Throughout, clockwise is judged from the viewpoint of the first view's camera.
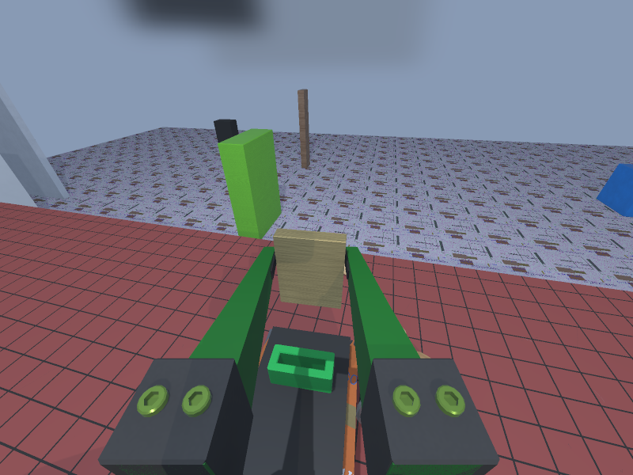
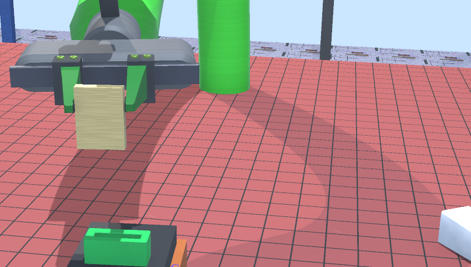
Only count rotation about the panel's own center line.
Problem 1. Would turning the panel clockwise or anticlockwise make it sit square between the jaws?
anticlockwise
